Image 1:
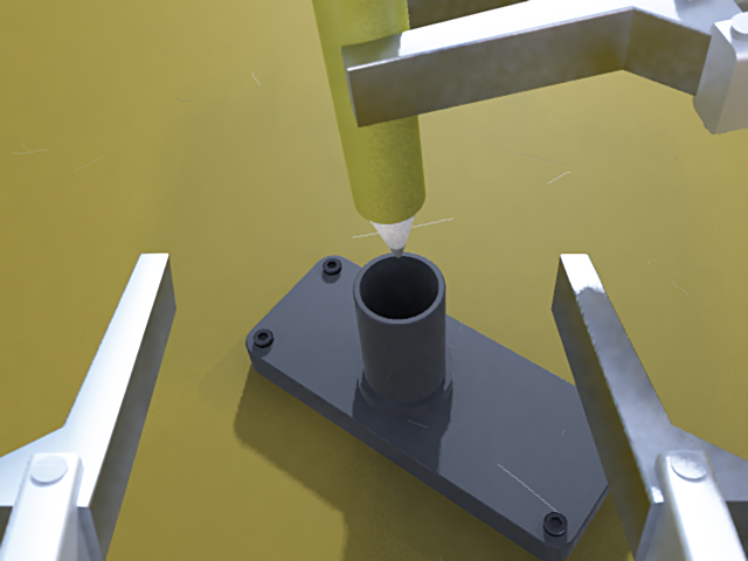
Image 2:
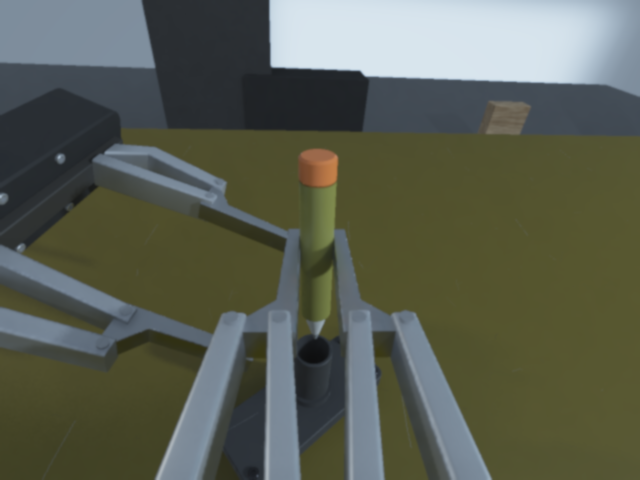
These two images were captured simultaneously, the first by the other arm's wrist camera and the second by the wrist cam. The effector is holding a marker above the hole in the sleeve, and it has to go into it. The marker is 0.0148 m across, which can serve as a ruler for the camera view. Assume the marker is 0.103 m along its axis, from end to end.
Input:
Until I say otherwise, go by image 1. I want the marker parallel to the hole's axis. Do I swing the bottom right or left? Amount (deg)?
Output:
left, 2.7 deg

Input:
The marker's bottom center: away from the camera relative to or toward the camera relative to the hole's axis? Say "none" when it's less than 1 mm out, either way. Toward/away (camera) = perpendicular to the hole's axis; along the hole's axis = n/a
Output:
none

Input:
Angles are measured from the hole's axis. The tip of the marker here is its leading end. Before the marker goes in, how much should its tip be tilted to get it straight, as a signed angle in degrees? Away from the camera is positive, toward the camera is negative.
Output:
-2.9°
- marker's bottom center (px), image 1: [398, 255]
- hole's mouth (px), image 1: [399, 286]
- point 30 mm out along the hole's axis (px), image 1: [392, 198]
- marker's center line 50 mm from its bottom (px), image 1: [372, 87]
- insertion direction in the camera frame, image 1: [0.07, 0.61, 0.79]
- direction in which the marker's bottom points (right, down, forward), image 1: [0.11, 0.56, 0.82]
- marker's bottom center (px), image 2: [315, 338]
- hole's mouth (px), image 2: [313, 349]
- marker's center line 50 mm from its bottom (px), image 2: [316, 265]
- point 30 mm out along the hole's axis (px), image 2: [316, 313]
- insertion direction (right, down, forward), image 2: [-0.06, 0.79, 0.61]
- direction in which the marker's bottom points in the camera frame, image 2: [-0.02, 0.82, 0.57]
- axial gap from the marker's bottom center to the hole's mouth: 11.0 mm
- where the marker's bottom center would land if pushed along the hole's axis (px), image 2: [314, 350]
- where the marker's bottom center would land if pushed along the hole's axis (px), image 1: [400, 284]
